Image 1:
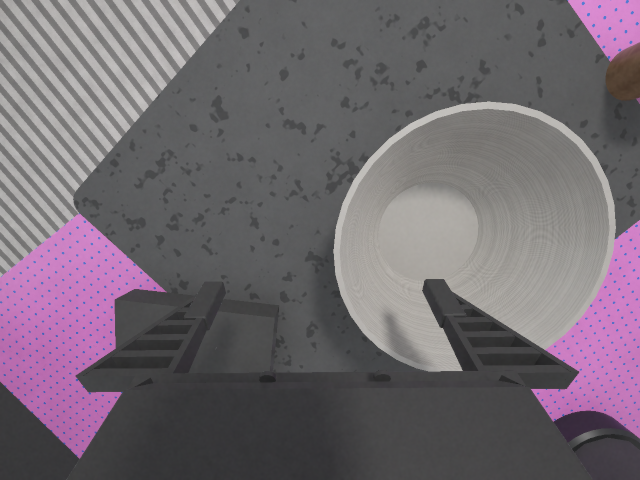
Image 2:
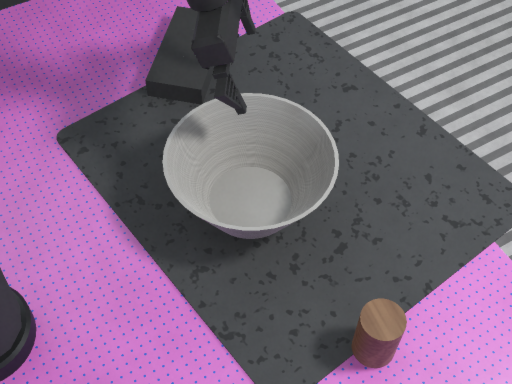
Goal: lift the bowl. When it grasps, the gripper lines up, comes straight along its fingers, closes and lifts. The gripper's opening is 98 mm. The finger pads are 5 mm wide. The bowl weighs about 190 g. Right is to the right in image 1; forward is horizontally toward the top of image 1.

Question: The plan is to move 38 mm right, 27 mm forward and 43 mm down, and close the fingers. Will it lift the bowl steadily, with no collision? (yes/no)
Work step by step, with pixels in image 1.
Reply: Open fingertips: (306, 222) and (461, 220)
Their height above the table: 53 mm
Way in: clear.
The fingers overlap it by 18 mm from their tips.
Width at the pads: 14 mm
Once gripped, the pads press on it about 20° from head-on.
Weight: about 190 g
Center of mass: (442, 239)
That's more twist than the pads can resist.
Answer: no

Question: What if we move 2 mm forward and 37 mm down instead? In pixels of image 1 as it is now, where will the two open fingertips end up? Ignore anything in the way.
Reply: (245, 262) and (401, 260)

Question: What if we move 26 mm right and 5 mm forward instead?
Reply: (277, 277) and (477, 274)

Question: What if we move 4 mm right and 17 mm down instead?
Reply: (243, 276) and (419, 274)

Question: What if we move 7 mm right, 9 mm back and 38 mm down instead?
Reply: (257, 279) and (411, 277)
